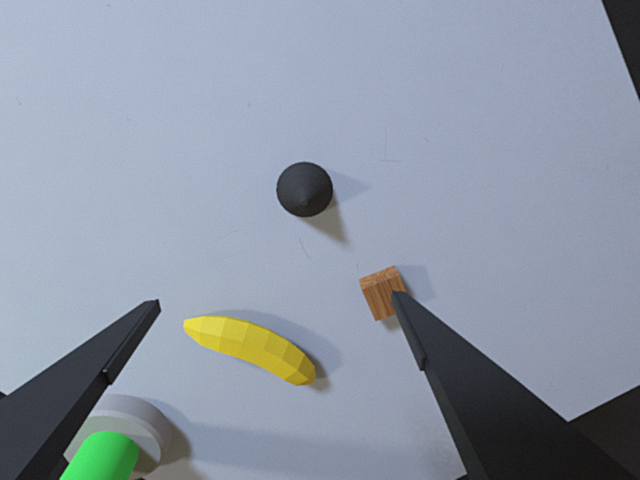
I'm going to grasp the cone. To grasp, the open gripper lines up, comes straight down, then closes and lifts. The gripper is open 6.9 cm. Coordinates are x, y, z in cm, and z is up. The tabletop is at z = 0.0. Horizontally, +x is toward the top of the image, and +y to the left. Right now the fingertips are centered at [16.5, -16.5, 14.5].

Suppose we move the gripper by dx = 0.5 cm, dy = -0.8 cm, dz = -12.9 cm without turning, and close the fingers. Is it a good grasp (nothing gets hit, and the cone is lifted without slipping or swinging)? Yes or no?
No

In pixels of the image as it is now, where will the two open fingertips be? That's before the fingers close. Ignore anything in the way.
[250, 185] and [357, 182]
